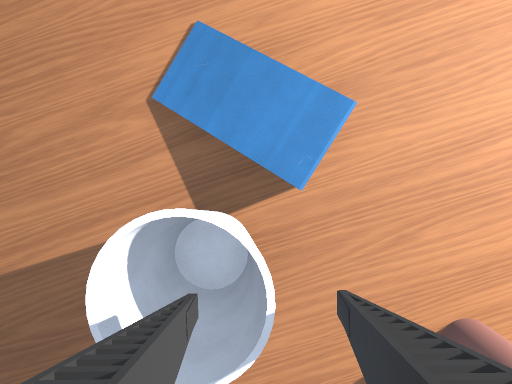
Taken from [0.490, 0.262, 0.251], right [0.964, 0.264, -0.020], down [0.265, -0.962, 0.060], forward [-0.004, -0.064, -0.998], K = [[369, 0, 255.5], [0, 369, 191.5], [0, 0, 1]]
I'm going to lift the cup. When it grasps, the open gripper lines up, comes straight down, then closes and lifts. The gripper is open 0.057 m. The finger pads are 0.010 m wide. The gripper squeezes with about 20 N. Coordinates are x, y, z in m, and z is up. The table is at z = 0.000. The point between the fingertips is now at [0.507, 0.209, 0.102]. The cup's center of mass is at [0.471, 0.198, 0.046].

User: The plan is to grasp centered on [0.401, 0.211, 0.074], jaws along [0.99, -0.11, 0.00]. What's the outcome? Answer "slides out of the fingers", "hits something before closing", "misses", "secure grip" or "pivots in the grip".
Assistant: hits something before closing
